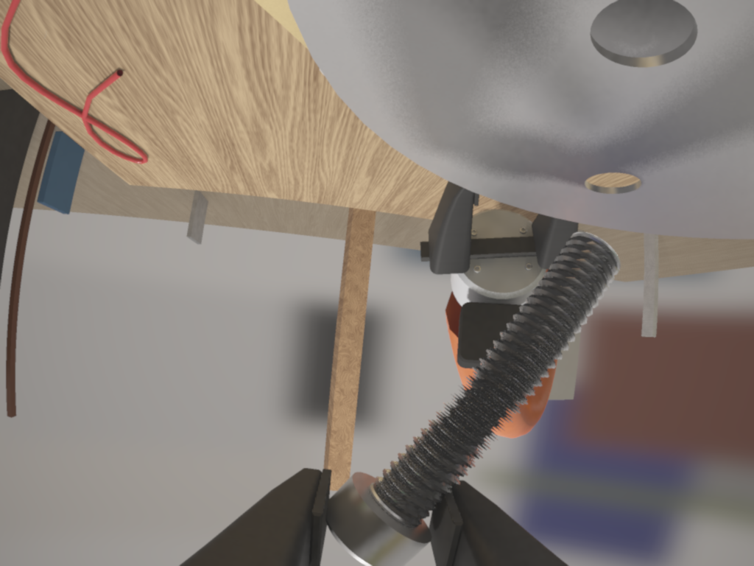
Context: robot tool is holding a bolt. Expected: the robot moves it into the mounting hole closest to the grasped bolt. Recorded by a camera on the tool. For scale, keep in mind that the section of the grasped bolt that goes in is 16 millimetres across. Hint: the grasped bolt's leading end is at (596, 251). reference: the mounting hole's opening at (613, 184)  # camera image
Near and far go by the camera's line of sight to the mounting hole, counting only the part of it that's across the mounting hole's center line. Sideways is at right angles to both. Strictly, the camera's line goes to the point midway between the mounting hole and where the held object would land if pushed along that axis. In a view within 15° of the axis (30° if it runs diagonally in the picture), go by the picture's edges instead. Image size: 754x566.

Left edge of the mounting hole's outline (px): (584, 184)
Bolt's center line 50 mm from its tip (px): (478, 412)
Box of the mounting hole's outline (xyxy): [584, 172, 641, 193]
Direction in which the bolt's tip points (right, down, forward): [0.65, -0.75, 0.09]
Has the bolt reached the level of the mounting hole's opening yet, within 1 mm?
No
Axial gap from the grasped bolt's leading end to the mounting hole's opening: 20 mm
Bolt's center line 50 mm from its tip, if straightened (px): (577, 447)
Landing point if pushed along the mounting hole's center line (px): (594, 179)
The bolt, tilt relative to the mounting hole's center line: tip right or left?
Right
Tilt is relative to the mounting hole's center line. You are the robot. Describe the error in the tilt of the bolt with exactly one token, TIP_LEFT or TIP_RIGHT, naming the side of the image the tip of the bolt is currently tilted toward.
TIP_RIGHT
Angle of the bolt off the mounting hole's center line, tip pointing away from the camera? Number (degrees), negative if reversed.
21
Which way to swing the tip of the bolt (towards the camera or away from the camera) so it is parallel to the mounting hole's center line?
Towards
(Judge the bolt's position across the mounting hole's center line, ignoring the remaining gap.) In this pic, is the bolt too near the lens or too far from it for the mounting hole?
Too near
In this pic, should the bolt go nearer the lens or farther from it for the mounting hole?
Farther
